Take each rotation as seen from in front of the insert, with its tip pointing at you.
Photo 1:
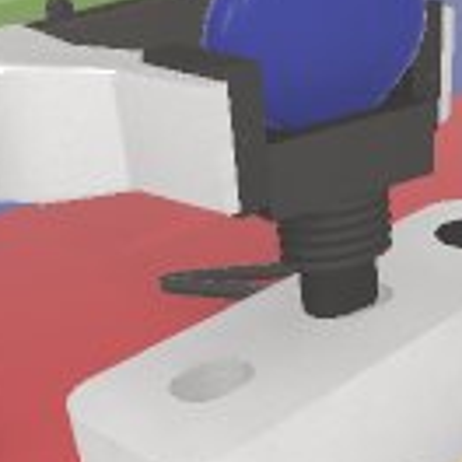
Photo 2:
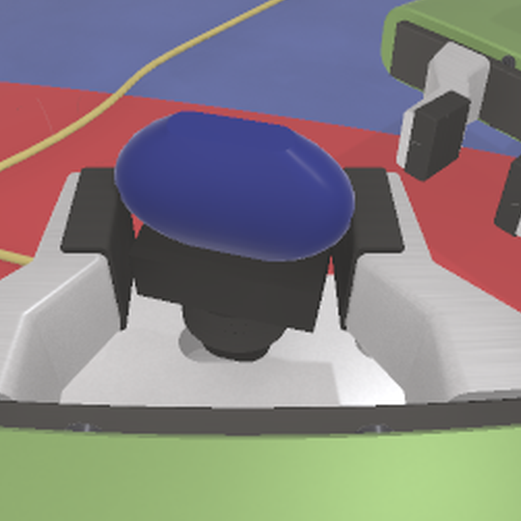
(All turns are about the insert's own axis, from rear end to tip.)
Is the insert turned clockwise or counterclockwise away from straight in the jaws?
counterclockwise
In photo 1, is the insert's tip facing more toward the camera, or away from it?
away
